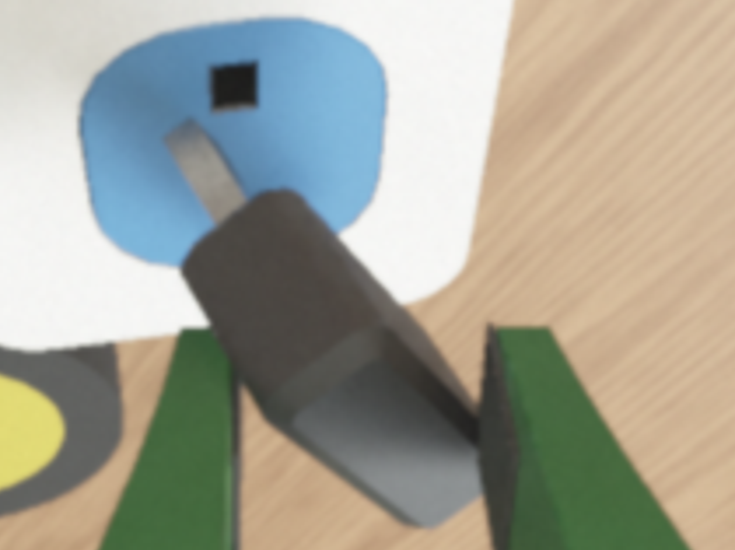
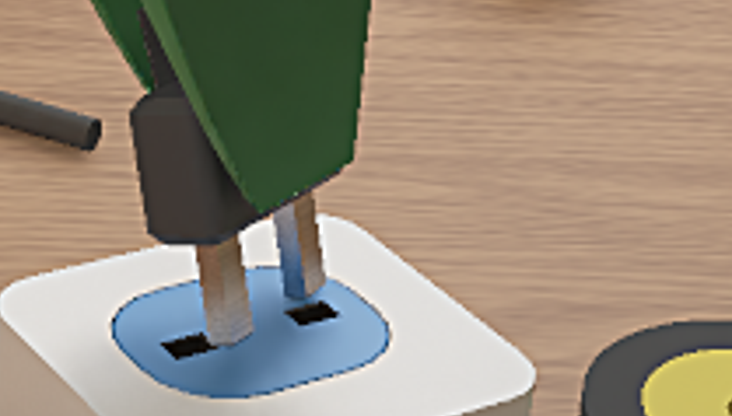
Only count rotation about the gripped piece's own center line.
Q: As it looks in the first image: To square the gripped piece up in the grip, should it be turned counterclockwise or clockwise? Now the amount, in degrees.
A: Clockwise, 28°

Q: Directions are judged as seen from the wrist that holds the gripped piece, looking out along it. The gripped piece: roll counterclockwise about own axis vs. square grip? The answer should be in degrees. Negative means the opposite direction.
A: 28

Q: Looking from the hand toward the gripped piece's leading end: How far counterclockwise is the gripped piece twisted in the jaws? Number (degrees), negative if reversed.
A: 28
